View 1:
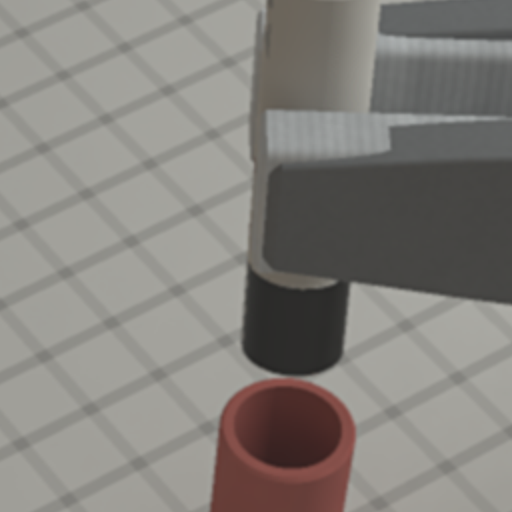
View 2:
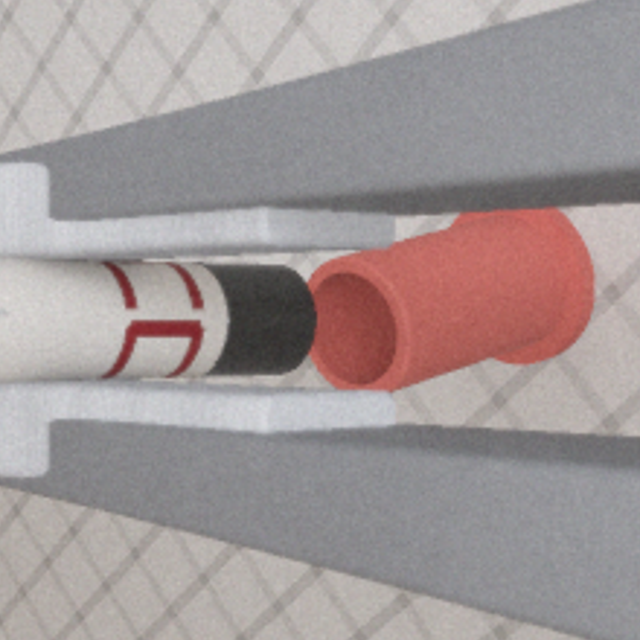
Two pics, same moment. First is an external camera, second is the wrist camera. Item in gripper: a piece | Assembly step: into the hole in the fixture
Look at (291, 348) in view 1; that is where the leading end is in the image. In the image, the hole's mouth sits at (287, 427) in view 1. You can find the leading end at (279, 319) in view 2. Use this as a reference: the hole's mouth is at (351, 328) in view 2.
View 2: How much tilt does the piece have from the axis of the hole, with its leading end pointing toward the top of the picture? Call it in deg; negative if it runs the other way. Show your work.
Leading end at (279, 319)
30 mm back along its center line: (24, 319)
If it were straight, that would be at (32, 391)
The difference has a component of 70.6 px toward the top of the picture
At about 11.81 px/mm, that's 70.6 / 11.81 = 6.0 mm
Its tail end leans asin(6.0 / 30) = 12° that way, so its leading end points toward the bottom of the picture
Final answer: -12
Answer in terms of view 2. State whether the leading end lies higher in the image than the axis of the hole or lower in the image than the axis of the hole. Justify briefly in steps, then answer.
Leading end at (279, 319), hole at (351, 328)
Gap along the axis ≈ 9.2 mm
Pushed straight in, it lands at (344, 301)
Its miss has a component of 28.5 px toward the top of the picture
Scale that way ≈ 10.24 px/mm
Offset = 28.5 / 10.24 = 2.8 mm
Final answer: higher
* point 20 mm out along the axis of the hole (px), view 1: (305, 297)
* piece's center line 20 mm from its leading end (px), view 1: (306, 185)
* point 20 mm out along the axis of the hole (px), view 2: (203, 373)
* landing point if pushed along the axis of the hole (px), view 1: (284, 406)
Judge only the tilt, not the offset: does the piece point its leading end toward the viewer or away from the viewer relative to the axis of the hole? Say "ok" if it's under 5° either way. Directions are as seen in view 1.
toward
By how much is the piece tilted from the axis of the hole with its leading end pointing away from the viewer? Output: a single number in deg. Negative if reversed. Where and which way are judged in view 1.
-11
